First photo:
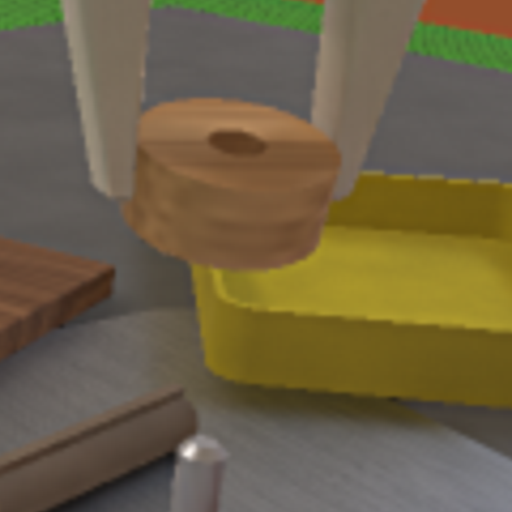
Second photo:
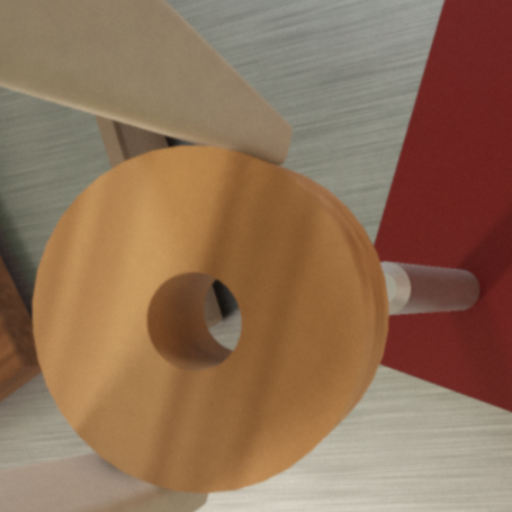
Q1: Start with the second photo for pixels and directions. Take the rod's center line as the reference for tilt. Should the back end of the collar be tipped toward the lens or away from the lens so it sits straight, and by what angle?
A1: Away from the lens, 11°
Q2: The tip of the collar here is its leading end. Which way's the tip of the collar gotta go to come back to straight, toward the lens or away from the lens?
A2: Toward
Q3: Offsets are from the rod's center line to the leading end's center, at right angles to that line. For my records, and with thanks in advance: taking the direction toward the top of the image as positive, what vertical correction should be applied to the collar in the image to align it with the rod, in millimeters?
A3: +2.8 mm
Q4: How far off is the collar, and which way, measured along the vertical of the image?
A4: 2.8 mm toward the bottom
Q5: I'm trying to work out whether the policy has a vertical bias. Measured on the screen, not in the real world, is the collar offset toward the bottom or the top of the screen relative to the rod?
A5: Bottom
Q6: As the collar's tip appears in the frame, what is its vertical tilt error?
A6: Tip tilted up
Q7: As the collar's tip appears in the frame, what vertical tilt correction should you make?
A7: Tip tilted down
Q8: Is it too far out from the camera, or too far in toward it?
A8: Too far out from the camera, 0.7 mm.
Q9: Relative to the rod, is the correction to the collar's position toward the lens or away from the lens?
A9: Toward the lens
